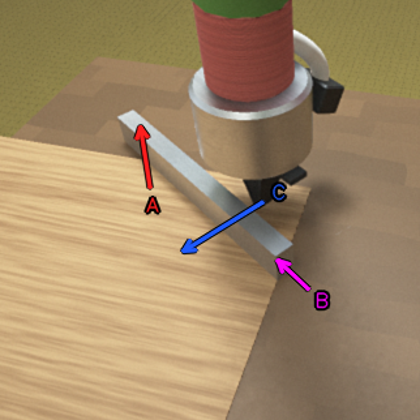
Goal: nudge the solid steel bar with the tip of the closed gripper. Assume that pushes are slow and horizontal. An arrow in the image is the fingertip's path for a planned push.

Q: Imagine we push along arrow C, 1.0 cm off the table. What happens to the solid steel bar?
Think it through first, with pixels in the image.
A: The push goes from [262, 202] to [183, 251].
In the image, it goes mostly left.
The center of mass is at [196, 185].
The push's line passes below the center of mass.
Pushing left, below the center of mass, turns it clockwise.
Answer: It slides, and turns clockwise by about 30° (seen from above).
